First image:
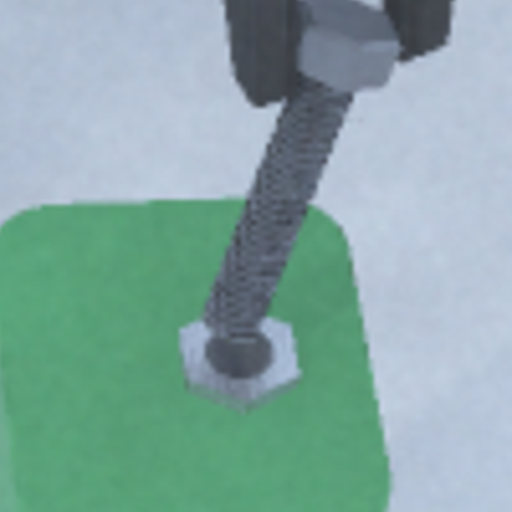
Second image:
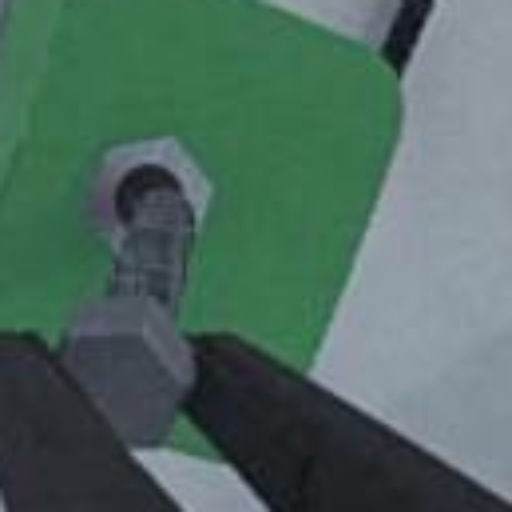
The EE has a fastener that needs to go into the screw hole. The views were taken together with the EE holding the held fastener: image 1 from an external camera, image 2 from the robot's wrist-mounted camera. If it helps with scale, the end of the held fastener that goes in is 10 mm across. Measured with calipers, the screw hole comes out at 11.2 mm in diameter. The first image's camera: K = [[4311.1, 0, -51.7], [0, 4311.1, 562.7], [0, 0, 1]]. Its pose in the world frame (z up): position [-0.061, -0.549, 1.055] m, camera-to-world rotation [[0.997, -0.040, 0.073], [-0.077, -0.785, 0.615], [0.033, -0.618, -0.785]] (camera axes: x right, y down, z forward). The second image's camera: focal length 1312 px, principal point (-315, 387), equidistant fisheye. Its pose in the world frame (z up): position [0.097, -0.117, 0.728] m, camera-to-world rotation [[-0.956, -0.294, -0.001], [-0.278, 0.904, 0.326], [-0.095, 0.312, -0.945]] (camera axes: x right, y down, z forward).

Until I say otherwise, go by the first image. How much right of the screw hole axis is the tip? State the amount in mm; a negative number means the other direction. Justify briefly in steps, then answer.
Tip at (229, 326), screw hole at (239, 352)
Gap along the axis ≈ 4.9 mm
Pushed straight in, it lands at (226, 346)
Its miss has a component of 13.7 px left
Scale that way ≈ 6.23 px/mm
Offset = 13.7 / 6.23 = 2.2 mm
Answer: -2.2
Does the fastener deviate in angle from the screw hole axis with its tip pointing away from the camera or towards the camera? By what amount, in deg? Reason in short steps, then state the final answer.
If it were straight, the fastener would be seen about 42° from end-on
It's seen about 61° from end-on
Its rear end leans 61 - 42 = 19° away from the camera, so its tip points towards the camera
Answer: Towards, 19°
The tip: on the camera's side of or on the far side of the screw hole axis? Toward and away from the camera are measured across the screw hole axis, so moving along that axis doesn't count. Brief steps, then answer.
The first image: tip at (229, 326), screw hole at (239, 352)
The second image: tip at (165, 219), screw hole at (149, 200)
Let g be the gap along the axis, d the offset away from the first image's camera, and s the offset to the right in the first image
s ≈ -2.2 mm
In the first image it looks 4.0 mm out along the axis: 0.66 g + 0.75 d = 4.0
In the second image it looks 0.9 mm across the axis (down is positive): 1.0 d + 0.06 s = 0.9
Solving: g = 4.9 mm, d = 1.0 mm
Answer: Far side
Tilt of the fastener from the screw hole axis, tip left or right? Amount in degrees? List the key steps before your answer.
Tip at (229, 326)
50 mm back along its center line: (333, 61)
If it were straight, that would be at (256, 106)
The difference has a component of 71.1 px right
At about 6.59 px/mm, that's 71.1 / 6.59 = 10.8 mm
Its rear end leans asin(10.8 / 50) = 12° that way, so its tip points left
Answer: Left, 12°
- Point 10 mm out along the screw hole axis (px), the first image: (244, 311)
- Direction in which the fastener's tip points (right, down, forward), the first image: [-0.29, 0.78, 0.55]
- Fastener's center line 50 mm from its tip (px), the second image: (122, 362)
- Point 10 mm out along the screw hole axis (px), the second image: (166, 212)
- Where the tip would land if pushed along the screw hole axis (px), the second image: (157, 213)
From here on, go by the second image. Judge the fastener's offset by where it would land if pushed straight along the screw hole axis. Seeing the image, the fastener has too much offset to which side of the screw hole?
The right
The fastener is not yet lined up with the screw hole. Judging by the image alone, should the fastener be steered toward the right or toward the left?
Toward the left
